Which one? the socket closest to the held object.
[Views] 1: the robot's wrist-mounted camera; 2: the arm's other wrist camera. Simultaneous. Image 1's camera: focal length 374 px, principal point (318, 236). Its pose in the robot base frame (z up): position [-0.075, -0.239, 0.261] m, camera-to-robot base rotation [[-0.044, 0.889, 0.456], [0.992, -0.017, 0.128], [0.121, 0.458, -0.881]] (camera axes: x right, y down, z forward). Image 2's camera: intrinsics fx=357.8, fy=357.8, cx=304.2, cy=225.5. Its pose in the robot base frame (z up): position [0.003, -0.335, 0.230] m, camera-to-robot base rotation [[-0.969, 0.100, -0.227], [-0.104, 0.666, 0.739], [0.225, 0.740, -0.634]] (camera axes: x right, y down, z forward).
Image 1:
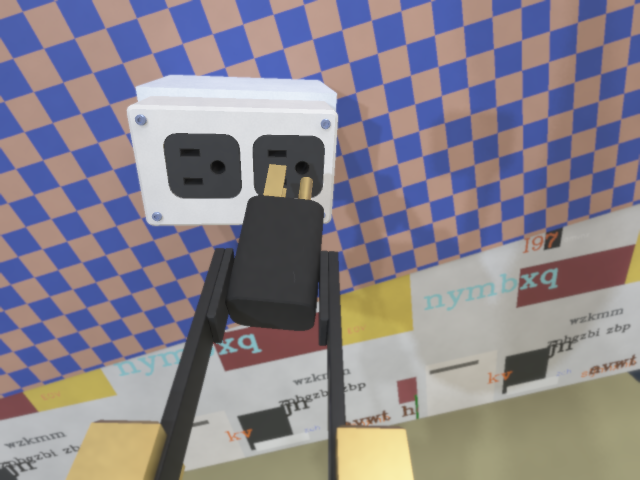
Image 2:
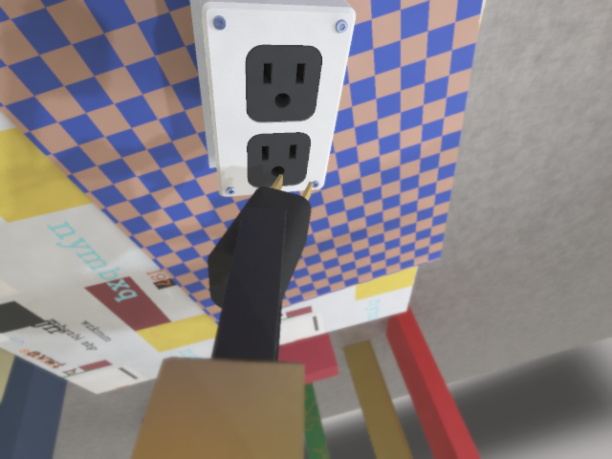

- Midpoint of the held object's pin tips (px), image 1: (291, 178)
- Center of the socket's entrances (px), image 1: (288, 168)
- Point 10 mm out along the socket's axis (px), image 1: (290, 175)
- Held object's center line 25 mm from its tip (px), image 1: (283, 231)
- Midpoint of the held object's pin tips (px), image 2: (294, 194)
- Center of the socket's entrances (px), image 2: (278, 161)
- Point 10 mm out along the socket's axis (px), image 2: (282, 175)
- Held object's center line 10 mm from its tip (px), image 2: (287, 207)
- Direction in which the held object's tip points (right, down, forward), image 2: [0.26, -0.58, 0.77]
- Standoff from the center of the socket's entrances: 22.6 mm
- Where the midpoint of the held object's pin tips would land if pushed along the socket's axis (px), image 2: (284, 161)
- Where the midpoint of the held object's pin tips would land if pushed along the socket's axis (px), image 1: (288, 162)
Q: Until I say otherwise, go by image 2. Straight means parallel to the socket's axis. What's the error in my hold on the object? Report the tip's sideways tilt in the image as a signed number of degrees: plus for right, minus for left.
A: 25°
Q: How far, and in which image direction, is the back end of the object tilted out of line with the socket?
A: 25° to the left
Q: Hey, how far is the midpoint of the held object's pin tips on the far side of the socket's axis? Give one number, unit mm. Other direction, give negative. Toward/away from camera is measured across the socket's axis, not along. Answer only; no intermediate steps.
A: +0.6
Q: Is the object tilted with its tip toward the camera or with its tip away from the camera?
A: It's tilted 18° with its tip away from the camera.
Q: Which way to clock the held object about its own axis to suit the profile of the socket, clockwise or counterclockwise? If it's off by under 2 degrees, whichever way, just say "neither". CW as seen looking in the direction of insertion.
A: neither
